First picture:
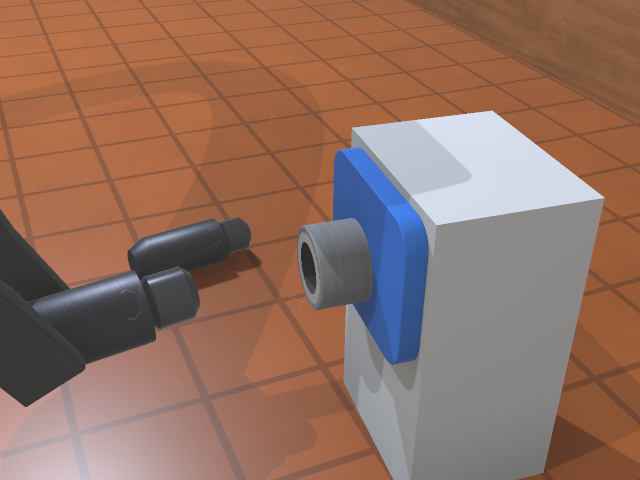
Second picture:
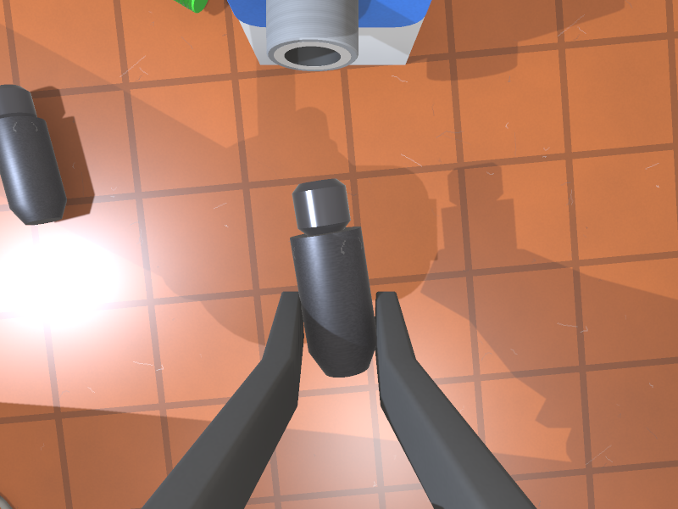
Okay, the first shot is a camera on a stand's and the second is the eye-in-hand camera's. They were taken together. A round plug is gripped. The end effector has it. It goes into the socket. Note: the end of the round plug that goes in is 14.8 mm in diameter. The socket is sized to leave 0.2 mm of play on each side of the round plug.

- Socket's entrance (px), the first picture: (308, 268)
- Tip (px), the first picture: (193, 290)
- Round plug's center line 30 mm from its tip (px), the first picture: (83, 324)
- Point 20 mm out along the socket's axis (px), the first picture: (240, 279)
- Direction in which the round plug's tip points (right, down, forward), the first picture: [0.89, -0.28, 0.36]
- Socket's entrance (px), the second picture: (312, 56)
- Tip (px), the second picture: (317, 181)
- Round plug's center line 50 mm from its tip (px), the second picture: (344, 357)
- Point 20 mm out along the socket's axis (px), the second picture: (312, 132)
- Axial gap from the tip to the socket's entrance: 33.3 mm
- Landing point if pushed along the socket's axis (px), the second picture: (317, 56)
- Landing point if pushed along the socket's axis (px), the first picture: (309, 270)
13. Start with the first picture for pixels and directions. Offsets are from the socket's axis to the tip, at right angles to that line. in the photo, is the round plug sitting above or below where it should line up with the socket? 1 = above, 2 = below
2
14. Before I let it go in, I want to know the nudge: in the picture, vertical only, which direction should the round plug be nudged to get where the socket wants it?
Up
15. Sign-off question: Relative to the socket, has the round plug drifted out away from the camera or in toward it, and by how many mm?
In toward the camera, 1.0 mm
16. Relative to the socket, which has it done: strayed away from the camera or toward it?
toward
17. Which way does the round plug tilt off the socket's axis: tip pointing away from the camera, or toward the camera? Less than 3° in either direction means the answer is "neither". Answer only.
Away
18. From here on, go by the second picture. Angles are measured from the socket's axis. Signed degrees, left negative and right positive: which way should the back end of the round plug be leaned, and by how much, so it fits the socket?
-9°
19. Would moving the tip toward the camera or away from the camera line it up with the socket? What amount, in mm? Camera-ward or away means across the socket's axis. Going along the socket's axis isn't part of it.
Away, 0.1 mm
